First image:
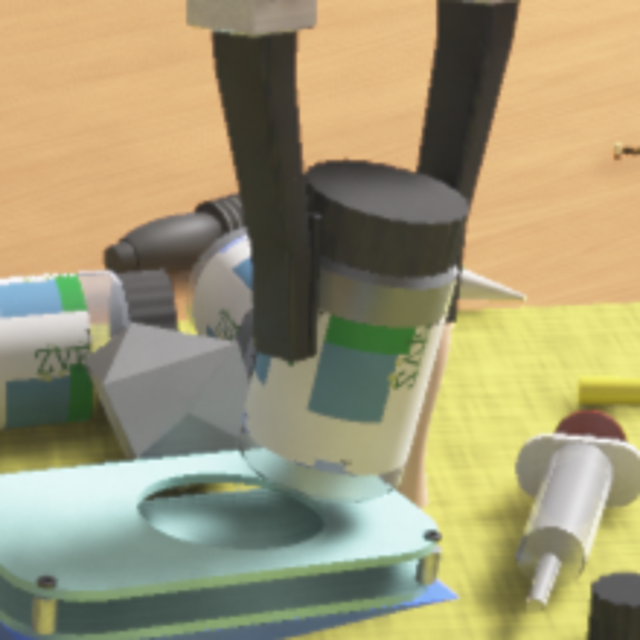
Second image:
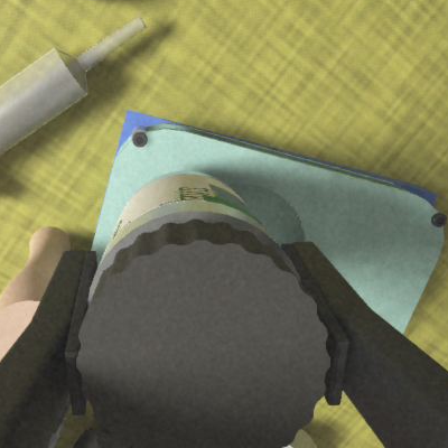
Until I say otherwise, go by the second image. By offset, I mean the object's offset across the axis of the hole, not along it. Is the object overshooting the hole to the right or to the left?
left
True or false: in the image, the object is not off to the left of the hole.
False
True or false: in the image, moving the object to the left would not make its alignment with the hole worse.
False
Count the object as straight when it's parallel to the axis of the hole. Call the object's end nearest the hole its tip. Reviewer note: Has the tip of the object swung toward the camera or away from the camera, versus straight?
The tip has swung 7° away from the camera.
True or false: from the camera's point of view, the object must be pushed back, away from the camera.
True
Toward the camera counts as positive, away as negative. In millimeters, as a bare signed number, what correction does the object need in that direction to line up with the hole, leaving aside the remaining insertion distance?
-14.1
